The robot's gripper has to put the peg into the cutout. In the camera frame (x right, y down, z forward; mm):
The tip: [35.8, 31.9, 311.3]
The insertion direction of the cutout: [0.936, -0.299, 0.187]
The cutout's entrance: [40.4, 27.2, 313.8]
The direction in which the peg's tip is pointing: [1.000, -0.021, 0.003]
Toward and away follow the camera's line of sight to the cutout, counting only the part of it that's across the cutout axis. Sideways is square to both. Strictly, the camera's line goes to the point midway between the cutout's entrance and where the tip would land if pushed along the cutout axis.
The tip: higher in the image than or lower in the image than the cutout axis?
Lower
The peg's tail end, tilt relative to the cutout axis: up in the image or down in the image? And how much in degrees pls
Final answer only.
18 degrees up
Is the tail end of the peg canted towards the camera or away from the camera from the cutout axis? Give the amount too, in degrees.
8 degrees away
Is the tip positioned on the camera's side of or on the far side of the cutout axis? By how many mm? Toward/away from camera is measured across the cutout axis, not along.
1 mm to the camera's side
